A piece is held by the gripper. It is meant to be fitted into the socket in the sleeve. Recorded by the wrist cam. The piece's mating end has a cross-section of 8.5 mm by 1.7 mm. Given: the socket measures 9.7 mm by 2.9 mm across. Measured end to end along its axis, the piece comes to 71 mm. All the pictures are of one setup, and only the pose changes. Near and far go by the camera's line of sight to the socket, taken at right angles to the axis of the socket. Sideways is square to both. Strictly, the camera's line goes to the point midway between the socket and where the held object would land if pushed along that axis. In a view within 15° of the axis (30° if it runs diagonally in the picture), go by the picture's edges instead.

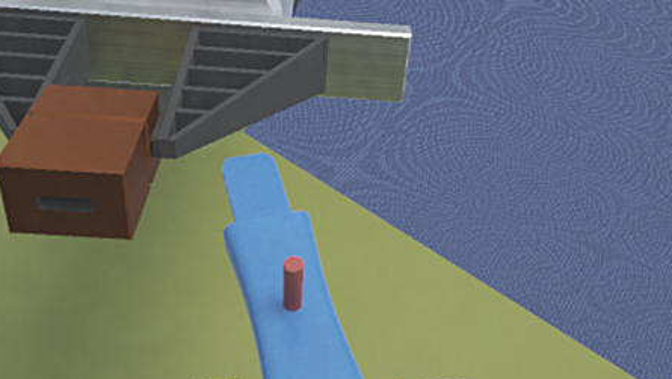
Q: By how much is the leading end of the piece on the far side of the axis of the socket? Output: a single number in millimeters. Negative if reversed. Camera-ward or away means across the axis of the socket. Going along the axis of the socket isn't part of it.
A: -24

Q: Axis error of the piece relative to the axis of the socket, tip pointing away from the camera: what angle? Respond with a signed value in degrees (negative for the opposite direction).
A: -5

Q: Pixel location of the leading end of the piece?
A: (245, 158)

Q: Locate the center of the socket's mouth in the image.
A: (64, 204)

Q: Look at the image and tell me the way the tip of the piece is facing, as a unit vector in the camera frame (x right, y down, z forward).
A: [-0.29, -0.72, 0.63]

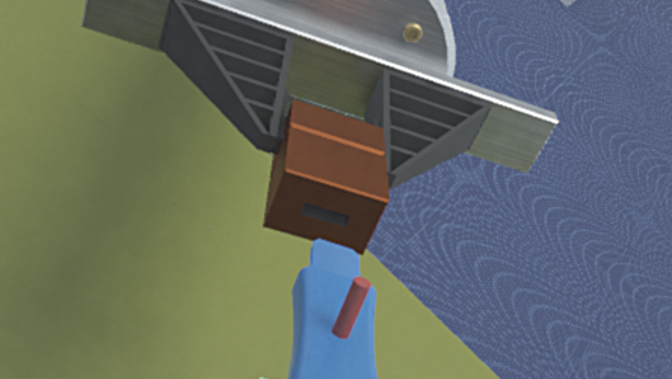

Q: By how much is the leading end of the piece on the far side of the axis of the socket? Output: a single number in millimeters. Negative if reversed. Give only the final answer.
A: -5

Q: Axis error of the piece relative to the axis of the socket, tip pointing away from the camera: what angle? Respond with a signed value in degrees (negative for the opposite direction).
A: 11

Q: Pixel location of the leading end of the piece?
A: (334, 247)

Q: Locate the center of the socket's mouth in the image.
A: (325, 214)

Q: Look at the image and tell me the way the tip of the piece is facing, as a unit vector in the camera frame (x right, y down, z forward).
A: [-0.02, -0.41, 0.91]

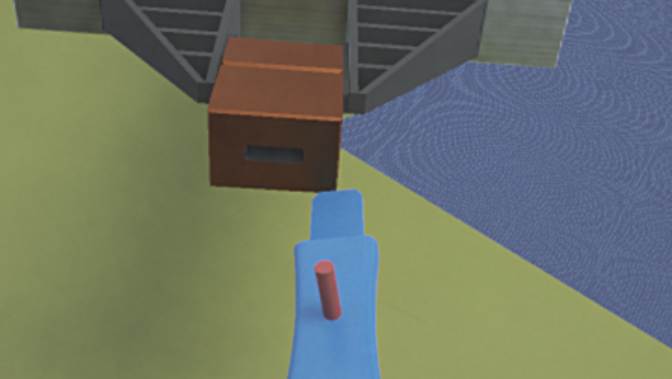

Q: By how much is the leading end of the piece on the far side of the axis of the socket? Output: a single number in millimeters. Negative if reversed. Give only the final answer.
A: 7

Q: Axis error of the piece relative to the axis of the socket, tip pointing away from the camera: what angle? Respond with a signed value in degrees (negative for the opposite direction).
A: -3

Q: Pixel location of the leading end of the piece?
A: (337, 193)

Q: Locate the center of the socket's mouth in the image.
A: (274, 154)

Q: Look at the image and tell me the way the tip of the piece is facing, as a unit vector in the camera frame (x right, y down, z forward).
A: [-0.01, -0.61, 0.79]

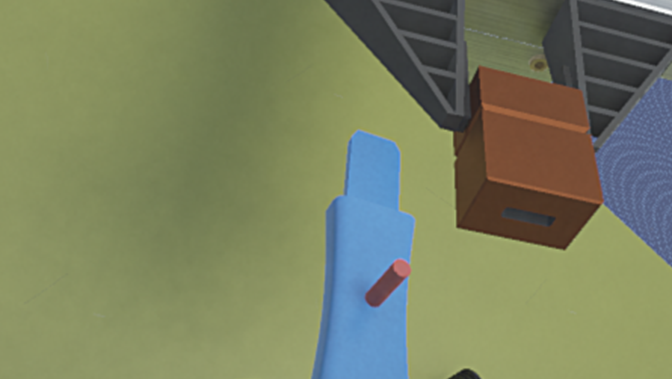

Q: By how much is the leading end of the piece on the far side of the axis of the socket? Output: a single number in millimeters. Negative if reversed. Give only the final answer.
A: -22

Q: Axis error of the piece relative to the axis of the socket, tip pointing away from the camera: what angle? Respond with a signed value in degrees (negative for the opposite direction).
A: -2

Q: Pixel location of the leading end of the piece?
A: (374, 138)

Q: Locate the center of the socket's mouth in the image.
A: (528, 216)

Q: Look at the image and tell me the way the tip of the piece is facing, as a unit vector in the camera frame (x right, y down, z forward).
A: [0.06, -0.79, 0.61]

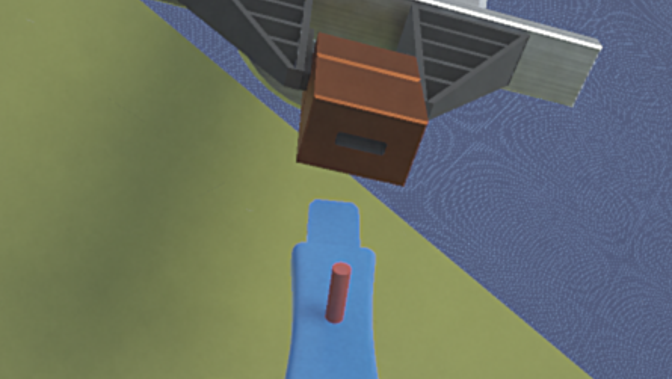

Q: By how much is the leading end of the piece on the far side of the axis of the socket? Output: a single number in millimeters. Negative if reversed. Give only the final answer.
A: 3

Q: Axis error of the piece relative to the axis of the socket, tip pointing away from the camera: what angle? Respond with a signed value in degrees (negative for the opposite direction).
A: 0

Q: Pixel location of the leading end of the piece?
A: (333, 204)

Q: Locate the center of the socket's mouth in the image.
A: (361, 143)

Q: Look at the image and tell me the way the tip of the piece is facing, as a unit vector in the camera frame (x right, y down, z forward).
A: [-0.02, -0.57, 0.82]

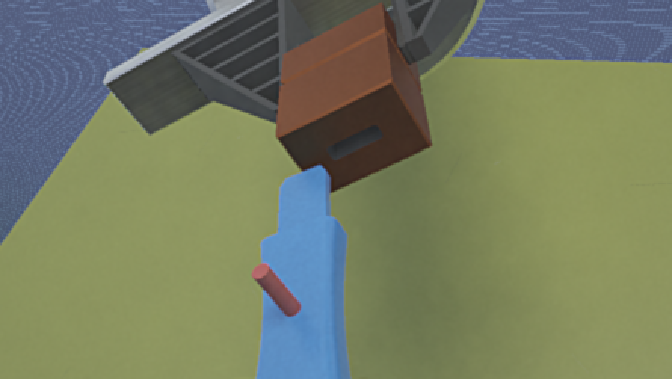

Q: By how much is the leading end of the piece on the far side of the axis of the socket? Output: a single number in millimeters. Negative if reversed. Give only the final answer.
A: 5

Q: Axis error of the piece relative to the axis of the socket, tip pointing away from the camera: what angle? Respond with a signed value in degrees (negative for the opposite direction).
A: -4

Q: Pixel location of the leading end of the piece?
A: (304, 174)

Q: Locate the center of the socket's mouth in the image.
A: (354, 142)

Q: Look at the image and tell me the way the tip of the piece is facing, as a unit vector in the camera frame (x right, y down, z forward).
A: [-0.04, -0.68, 0.74]

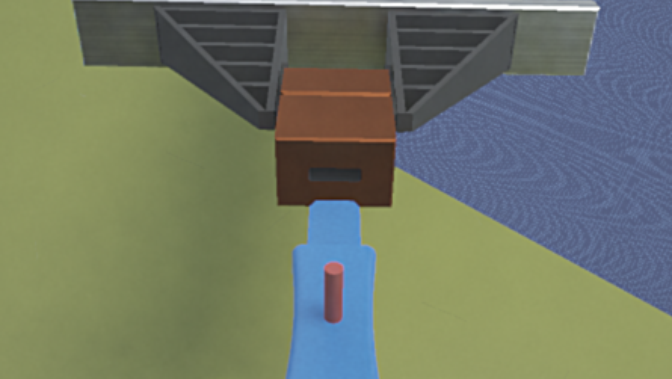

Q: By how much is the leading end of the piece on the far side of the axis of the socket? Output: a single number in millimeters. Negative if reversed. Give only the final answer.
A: 0

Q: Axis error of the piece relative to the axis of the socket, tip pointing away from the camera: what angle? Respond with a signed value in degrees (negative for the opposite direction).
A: 0

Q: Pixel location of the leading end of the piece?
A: (334, 204)

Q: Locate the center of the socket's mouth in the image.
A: (335, 174)

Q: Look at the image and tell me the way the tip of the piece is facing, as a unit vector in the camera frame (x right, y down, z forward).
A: [-0.02, -0.57, 0.82]
